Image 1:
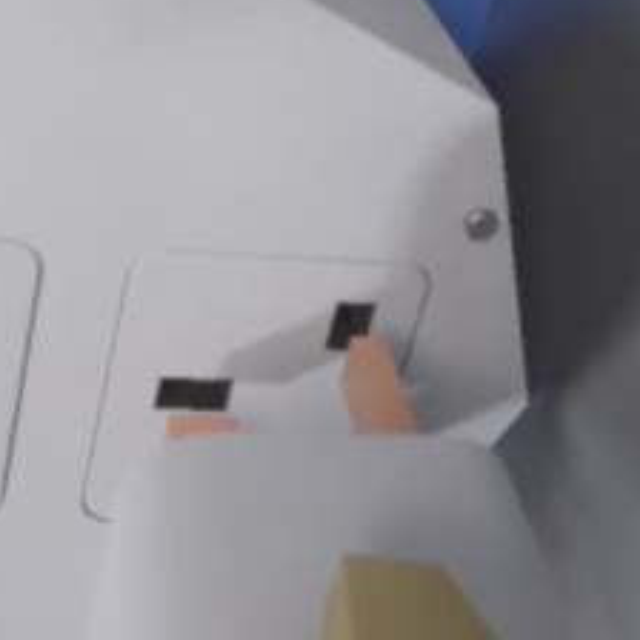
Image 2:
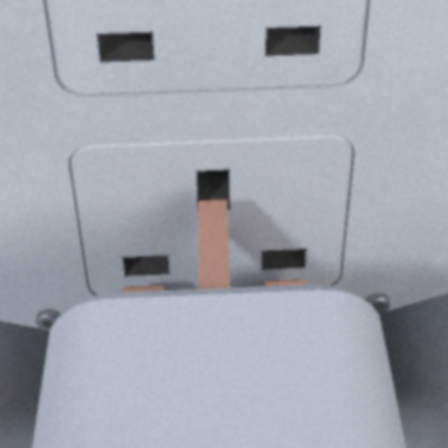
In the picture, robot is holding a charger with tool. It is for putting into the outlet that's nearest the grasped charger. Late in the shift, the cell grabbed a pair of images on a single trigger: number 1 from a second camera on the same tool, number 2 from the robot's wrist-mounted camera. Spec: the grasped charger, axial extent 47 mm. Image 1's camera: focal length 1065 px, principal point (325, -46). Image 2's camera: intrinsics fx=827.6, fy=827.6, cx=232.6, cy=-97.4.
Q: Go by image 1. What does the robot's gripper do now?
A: It's lined up and straight, so guide it straight in.
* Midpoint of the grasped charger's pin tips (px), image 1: (262, 425)
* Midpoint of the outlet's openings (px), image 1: (254, 395)
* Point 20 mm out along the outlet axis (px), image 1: (282, 541)
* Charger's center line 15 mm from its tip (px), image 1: (283, 538)
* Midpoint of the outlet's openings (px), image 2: (214, 223)
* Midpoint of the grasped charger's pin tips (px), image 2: (213, 249)
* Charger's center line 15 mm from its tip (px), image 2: (216, 347)
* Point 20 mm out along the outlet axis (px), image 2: (218, 350)
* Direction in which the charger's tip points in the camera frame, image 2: [-0.04, -0.51, 0.86]
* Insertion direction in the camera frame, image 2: [-0.05, -0.51, 0.86]
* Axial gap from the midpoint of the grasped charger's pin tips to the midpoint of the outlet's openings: 4 mm
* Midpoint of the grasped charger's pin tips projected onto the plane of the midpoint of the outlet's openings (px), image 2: (213, 224)
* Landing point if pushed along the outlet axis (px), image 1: (256, 397)
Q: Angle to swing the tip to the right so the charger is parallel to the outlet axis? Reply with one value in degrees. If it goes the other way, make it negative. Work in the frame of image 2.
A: 0
